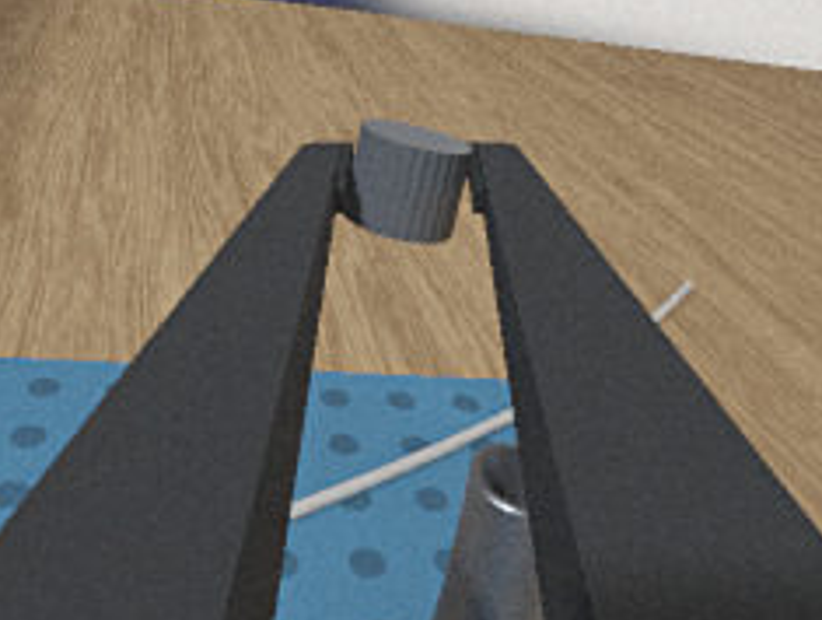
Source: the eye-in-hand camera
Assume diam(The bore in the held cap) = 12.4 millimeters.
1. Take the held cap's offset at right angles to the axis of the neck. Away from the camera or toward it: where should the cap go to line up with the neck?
Toward it
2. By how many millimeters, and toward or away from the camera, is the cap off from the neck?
32.4 mm away from the camera.
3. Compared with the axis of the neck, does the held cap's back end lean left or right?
right
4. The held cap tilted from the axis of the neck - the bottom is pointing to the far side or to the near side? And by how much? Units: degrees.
near side, 6.7°
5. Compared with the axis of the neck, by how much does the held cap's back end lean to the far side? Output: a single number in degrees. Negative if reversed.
6.7
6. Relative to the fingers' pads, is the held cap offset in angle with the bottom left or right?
left
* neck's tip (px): (523, 476)
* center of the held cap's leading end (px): (396, 222)
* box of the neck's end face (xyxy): [470, 440, 575, 515]
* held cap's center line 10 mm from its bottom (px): (412, 155)
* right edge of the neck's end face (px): (575, 490)
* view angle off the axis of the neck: 55.0°
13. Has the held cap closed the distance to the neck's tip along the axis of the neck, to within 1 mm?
no
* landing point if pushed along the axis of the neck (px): (382, 292)
